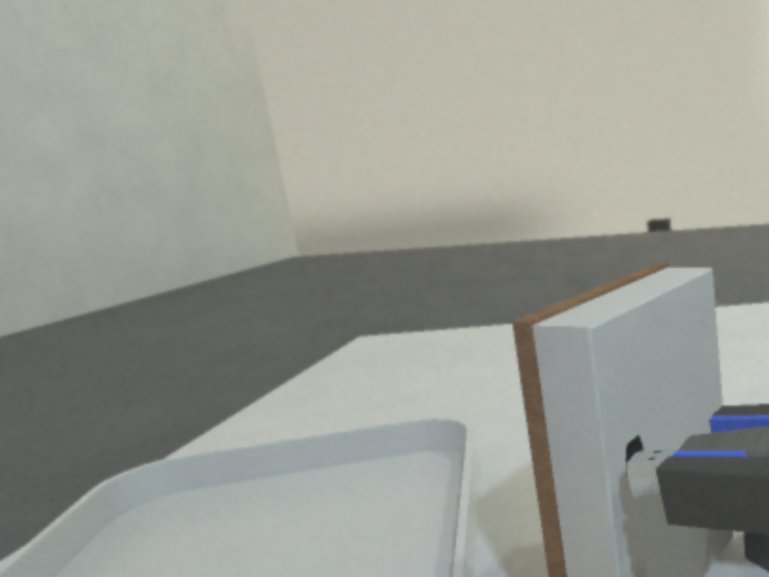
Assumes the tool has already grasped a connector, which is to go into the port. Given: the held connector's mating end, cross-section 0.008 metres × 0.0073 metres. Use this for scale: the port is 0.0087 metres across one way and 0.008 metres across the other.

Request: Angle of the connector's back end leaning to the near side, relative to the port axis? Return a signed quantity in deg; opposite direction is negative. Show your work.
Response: If it were straight, the connector would be seen about 62° from end-on
It's seen about 64° from end-on
Its back end leans 64 - 62 = 2° to the far side, so its tip points to the near side
Answer: -2
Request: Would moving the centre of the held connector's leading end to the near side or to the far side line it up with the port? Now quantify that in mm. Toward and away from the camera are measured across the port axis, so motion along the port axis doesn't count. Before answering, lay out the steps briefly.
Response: Tip at (635, 473), port at (634, 455)
Gap along the axis ≈ 5.0 mm
Pushed straight in, it lands at (615, 470)
Its miss has a component of 17.5 px to the near side
Scale that way ≈ 2.13 px/mm
Offset = 17.5 / 2.13 = 8.2 mm
Answer: 8.2 mm to the far side
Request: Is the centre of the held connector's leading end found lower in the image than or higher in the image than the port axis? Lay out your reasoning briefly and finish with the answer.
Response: Tip at (635, 473), port at (634, 455)
Gap along the axis ≈ 5.0 mm
Pushed straight in, it lands at (615, 470)
Its miss has a component of 17.9 px toward the bottom of the picture
Scale that way ≈ 4.49 px/mm
Offset = 17.9 / 4.49 = 4.0 mm
Answer: lower
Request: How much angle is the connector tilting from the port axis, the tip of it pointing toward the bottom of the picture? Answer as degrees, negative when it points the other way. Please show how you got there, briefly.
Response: Tip at (635, 473)
10 mm back along its center line: (676, 468)
If it were straight, that would be at (676, 477)
The difference has a component of 9.1 px toward the top of the picture
At about 4.76 px/mm, that's 9.1 / 4.76 = 1.9 mm
Its back end leans asin(1.9 / 10) = 11° that way, so its tip points toward the bottom of the picture
Answer: 11
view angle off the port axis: 62°
